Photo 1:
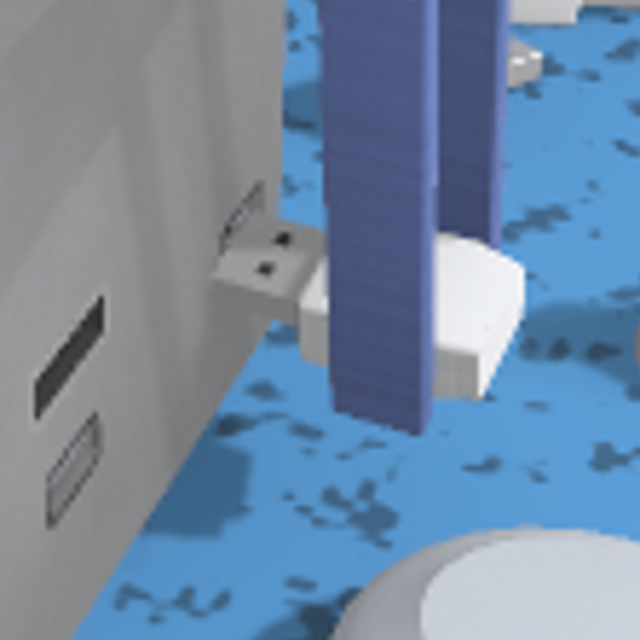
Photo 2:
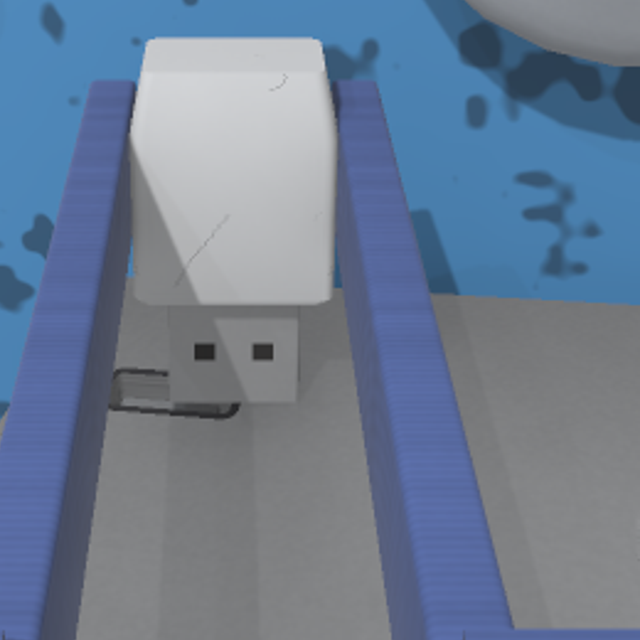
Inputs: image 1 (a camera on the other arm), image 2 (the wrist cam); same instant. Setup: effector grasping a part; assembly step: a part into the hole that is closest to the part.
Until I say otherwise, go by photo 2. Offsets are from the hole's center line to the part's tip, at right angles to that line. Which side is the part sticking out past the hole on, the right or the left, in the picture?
right
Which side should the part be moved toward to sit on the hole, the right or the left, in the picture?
left
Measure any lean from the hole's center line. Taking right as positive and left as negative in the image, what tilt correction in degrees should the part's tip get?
6°
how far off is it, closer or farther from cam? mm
closer, 2.1 mm
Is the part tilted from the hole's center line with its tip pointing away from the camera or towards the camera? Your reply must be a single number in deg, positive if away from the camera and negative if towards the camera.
-1
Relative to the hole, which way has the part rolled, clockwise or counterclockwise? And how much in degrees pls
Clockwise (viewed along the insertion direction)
Counterclockwise, 15°
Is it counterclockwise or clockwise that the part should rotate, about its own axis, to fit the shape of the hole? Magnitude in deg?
Clockwise, 15°
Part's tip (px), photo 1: x=230, y=255
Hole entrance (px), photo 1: x=242, y=228
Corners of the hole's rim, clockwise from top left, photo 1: x=259, y=185, x=258, y=223, x=224, y=272, x=224, y=234
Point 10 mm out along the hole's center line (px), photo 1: x=322, y=243
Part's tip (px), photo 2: x=233, y=390
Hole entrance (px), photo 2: x=171, y=392
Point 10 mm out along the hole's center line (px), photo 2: x=158, y=304
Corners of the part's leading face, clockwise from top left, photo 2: x=171, y=377, x=296, y=377, x=298, y=404, x=169, y=404
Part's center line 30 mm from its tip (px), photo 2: x=233, y=97
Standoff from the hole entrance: 0.8 mm
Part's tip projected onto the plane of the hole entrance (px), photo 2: x=234, y=397
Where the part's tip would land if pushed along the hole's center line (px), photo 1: x=224, y=254
